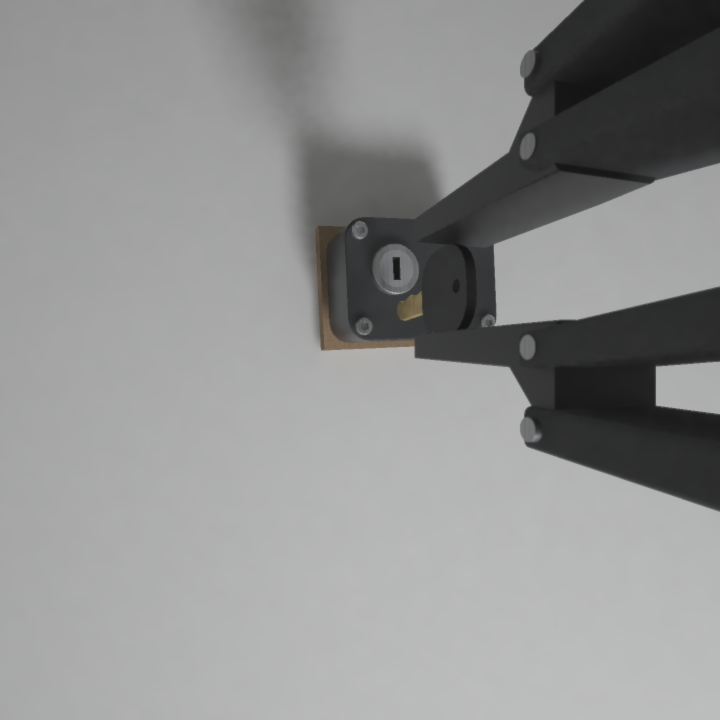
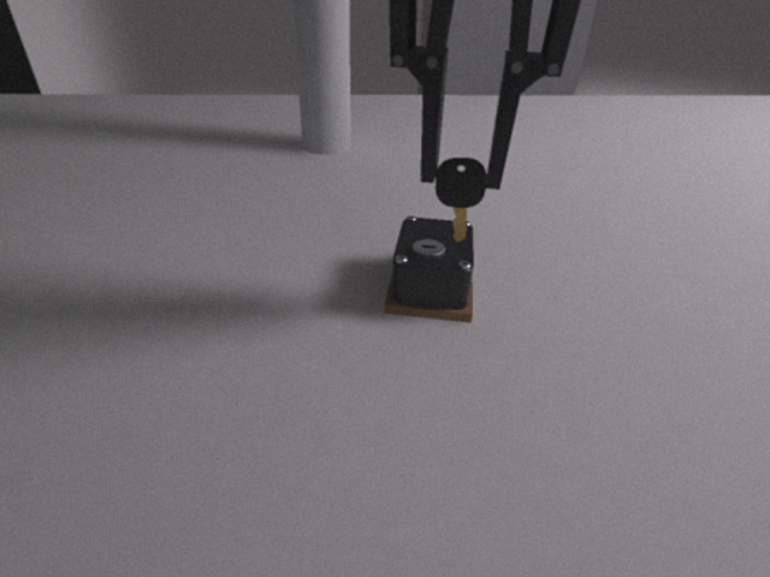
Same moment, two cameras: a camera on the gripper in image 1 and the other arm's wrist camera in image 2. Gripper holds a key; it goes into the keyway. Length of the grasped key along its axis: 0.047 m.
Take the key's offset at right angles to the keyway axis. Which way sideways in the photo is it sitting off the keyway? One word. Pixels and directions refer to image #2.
right
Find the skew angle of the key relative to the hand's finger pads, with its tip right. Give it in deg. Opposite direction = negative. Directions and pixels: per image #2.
4
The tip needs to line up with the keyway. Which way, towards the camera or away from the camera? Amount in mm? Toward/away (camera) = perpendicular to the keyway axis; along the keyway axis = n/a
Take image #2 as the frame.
3 mm away
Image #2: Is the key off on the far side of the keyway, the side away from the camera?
No
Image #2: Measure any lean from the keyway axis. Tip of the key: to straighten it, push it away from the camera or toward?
Away
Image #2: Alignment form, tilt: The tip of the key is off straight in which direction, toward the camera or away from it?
The tip is off straight by 2° toward the camera.
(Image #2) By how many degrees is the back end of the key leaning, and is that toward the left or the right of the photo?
4°, toward the left.
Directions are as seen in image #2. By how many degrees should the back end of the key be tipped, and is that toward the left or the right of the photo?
4°, toward the right.
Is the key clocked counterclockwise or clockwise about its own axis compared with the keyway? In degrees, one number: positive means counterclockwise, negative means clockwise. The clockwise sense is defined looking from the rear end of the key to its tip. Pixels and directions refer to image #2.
-3
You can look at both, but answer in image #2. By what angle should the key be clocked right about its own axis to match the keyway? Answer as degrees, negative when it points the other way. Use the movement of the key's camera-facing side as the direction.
3
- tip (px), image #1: (399, 310)
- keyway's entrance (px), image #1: (396, 268)
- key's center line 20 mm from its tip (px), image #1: (425, 300)
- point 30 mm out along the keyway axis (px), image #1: (432, 252)
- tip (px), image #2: (458, 240)
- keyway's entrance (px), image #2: (428, 246)
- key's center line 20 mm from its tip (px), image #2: (459, 207)
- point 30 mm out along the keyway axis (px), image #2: (433, 199)
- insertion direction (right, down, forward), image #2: [-0.02, 0.82, 0.57]
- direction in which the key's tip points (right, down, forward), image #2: [0.04, 0.85, 0.53]
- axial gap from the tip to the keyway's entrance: 7 mm
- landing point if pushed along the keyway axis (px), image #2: (456, 251)
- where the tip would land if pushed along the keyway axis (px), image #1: (392, 312)
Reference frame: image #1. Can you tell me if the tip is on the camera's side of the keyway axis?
yes
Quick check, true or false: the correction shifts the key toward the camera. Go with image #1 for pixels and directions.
False
